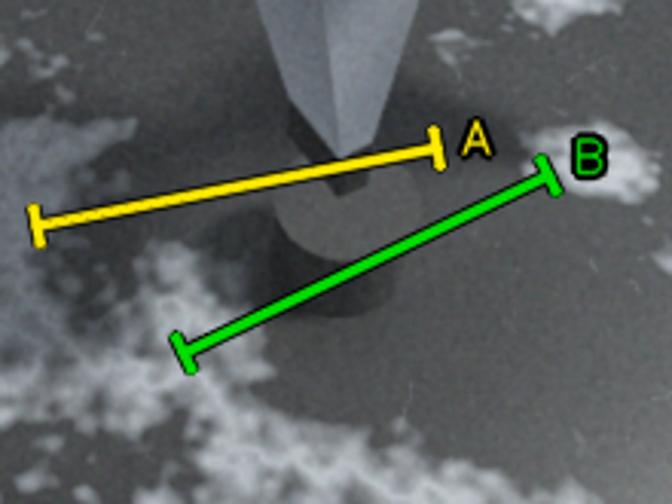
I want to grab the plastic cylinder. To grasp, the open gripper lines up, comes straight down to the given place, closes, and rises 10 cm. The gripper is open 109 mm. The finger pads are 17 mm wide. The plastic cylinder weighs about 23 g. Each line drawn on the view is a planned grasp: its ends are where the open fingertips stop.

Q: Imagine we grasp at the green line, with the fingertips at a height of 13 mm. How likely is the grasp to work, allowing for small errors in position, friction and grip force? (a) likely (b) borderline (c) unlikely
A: a
